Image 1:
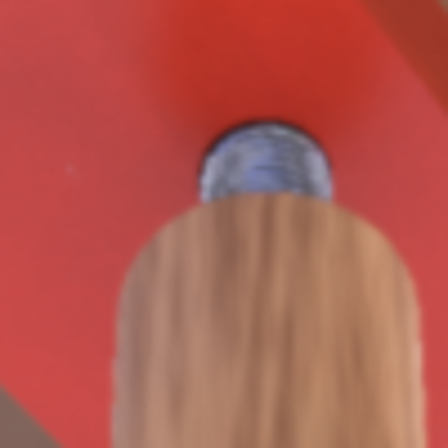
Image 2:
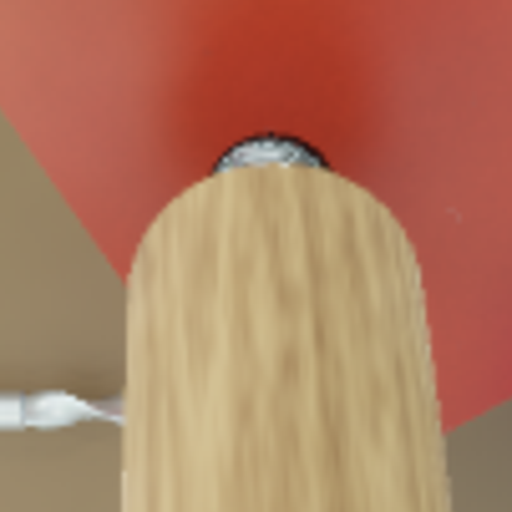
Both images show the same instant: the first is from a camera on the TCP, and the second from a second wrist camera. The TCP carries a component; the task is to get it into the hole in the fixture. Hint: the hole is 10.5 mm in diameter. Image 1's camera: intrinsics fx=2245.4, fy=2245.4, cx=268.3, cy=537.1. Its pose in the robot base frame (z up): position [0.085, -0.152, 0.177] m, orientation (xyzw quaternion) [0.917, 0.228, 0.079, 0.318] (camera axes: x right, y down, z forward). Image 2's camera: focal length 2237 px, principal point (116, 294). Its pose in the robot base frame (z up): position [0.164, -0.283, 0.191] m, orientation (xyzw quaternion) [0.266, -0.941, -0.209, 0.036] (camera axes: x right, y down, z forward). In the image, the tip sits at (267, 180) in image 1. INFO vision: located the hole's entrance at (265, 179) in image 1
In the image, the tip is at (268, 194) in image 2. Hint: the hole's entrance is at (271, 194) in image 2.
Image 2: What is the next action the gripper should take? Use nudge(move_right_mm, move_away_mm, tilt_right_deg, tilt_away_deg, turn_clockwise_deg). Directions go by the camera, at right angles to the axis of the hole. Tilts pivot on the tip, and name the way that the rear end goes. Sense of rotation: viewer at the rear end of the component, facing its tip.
nudge(0.2, 0.0, 0, 0, 0)
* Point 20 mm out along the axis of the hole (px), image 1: (264, 318)
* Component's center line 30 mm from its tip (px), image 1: (268, 400)
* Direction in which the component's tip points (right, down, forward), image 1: [0.00, -0.62, 0.79]
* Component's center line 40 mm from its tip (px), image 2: (280, 425)
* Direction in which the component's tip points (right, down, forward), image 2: [0.04, -0.41, 0.91]
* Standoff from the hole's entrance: 0 mm
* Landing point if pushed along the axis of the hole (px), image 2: (268, 193)
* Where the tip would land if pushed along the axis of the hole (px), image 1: (267, 179)
